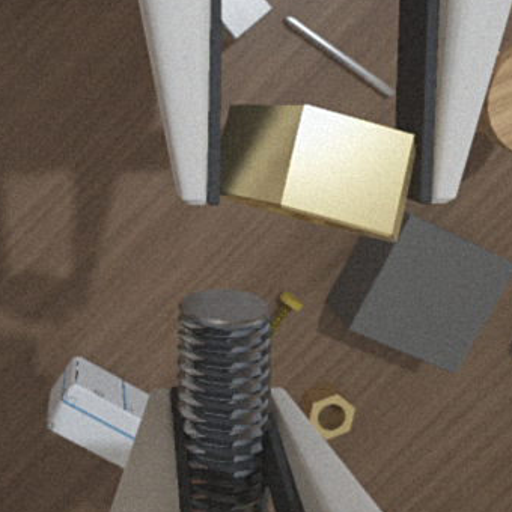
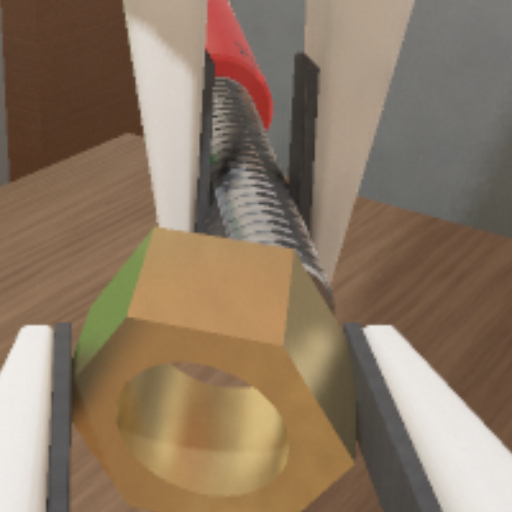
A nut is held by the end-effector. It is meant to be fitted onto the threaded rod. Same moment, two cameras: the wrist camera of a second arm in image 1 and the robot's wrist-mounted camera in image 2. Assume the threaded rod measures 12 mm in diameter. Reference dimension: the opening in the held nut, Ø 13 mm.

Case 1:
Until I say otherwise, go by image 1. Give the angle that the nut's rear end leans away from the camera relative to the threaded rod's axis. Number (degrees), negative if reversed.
14
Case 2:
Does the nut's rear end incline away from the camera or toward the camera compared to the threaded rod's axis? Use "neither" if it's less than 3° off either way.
away
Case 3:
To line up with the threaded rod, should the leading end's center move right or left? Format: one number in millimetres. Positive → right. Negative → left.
-9
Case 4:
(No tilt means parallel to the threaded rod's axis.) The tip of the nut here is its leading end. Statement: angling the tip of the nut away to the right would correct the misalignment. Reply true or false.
true
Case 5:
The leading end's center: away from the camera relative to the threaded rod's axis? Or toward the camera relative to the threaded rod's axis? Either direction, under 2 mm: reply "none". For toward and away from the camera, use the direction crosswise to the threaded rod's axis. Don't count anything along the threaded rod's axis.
toward
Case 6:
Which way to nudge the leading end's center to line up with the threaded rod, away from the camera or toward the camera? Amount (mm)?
away, 5 mm
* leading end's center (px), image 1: x=302, y=217
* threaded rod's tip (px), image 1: x=224, y=303
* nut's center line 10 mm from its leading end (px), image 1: x=322, y=132
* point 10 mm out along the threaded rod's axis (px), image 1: x=225, y=225
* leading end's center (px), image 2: x=220, y=328
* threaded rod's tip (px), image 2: x=276, y=313
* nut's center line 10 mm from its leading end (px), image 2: x=200, y=428
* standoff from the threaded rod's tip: 13 mm
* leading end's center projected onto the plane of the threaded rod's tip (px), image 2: x=202, y=246
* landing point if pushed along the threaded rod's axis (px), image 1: x=300, y=326
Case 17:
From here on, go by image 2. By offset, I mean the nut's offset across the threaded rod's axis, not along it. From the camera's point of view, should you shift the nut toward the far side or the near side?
The far side
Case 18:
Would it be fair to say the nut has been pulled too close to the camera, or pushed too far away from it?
pulled
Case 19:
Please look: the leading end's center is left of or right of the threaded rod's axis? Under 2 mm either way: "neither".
left
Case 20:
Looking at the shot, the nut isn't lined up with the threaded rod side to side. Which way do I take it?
Right
